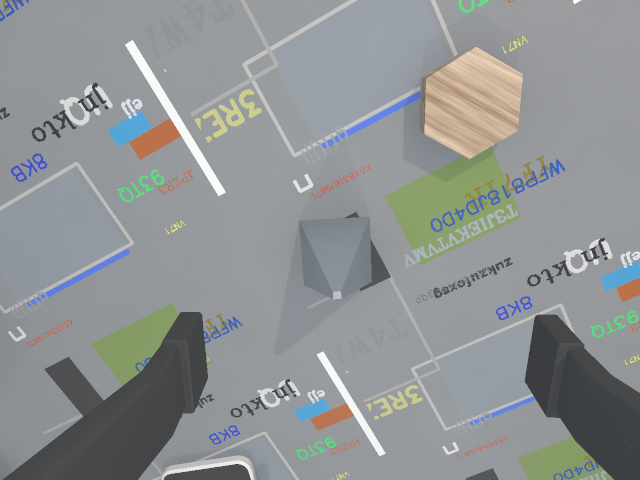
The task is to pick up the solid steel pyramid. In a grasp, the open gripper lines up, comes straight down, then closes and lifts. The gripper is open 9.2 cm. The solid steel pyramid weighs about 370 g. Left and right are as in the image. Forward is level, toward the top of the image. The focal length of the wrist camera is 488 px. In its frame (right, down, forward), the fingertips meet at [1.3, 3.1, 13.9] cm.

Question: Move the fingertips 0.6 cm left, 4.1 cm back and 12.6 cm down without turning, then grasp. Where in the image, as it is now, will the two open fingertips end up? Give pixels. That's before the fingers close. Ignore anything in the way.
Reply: [255, 289] and [420, 290]

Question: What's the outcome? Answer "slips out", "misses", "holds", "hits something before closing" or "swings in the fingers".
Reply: holds

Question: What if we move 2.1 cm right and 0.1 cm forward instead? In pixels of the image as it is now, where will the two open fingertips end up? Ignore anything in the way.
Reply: [279, 345] and [605, 348]
